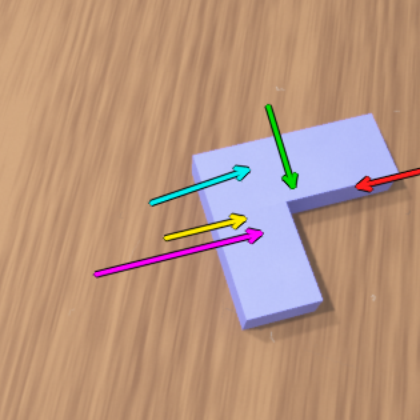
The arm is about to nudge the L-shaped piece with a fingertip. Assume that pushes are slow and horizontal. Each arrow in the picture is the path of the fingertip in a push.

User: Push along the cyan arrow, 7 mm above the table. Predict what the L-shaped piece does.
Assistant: It slides, and turns clockwise by about 20° (seen from above).
